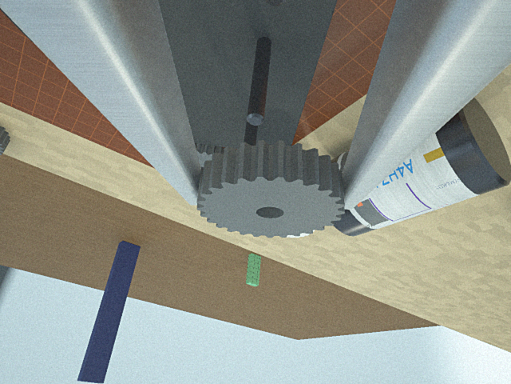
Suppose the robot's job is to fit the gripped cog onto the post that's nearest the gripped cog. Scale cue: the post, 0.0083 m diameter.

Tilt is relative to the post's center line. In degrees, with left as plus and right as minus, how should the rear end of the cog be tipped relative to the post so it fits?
+3°
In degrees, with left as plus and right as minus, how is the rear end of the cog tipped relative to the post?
-3°
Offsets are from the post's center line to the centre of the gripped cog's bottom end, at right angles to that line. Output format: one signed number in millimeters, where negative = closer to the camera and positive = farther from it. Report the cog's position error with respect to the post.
-17.2
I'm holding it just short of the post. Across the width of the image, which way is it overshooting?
To the right.
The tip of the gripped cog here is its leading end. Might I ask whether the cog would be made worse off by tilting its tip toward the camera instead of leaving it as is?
Yes
